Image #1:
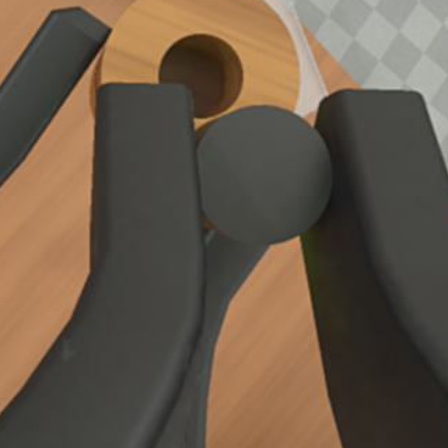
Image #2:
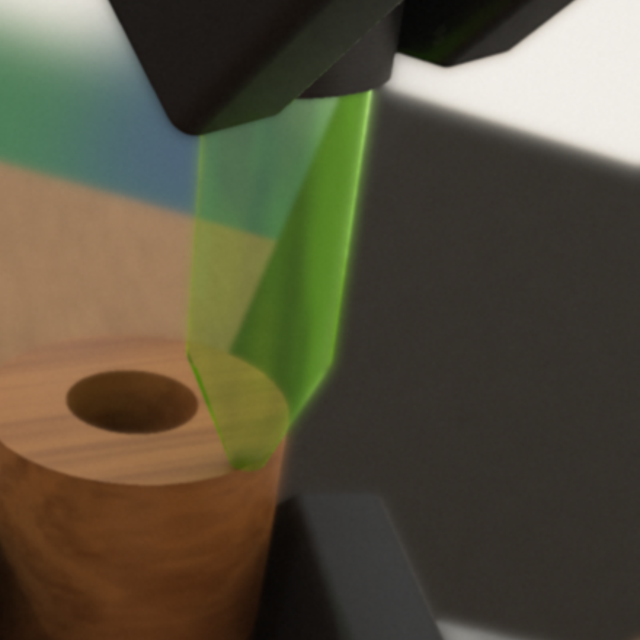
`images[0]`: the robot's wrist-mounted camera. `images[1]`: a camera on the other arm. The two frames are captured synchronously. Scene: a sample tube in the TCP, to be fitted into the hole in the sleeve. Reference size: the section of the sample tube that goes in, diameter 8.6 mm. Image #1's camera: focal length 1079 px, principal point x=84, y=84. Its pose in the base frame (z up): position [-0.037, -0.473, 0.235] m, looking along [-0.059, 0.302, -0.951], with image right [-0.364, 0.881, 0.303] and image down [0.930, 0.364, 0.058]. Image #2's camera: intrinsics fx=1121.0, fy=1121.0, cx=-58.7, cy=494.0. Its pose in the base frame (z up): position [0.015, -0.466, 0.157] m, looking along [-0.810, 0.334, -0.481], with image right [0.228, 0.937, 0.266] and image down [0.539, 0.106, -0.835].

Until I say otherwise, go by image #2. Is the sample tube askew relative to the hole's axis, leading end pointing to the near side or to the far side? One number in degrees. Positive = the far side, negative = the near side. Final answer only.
-0.6

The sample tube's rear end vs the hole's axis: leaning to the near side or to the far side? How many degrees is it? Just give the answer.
far side, 0.6°

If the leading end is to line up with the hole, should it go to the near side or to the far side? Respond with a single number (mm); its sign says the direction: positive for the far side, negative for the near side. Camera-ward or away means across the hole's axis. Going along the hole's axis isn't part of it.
7.0

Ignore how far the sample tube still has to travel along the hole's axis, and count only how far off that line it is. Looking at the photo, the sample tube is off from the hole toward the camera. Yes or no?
Yes

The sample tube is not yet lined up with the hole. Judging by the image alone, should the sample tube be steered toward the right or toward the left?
Toward the left

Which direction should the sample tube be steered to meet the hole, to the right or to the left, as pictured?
It should be steered to the left.

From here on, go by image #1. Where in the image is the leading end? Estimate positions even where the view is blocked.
x=202, y=175

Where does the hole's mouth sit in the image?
x=201, y=76

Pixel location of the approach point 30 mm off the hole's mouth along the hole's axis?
x=250, y=53

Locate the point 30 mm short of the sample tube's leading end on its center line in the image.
x=248, y=174

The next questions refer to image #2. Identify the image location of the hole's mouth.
x=131, y=400

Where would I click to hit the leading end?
x=246, y=462

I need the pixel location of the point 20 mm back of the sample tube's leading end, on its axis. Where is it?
x=280, y=147

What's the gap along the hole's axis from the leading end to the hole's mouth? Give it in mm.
0.2 mm

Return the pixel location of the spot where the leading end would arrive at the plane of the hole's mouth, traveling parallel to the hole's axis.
x=246, y=464

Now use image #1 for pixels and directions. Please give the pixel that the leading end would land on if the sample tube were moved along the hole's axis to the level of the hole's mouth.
x=202, y=175
